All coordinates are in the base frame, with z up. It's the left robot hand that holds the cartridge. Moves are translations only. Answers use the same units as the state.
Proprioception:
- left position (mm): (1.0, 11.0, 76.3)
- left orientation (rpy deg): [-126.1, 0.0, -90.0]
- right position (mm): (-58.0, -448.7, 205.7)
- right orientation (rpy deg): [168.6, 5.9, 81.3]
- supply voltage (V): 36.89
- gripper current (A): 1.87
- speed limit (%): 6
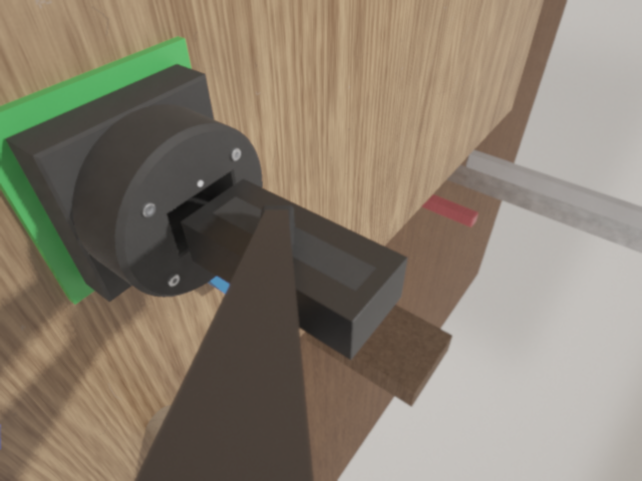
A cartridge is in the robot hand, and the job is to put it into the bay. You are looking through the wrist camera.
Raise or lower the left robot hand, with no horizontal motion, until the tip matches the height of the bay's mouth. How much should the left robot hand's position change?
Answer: (0.0, 0.0, -5.3)
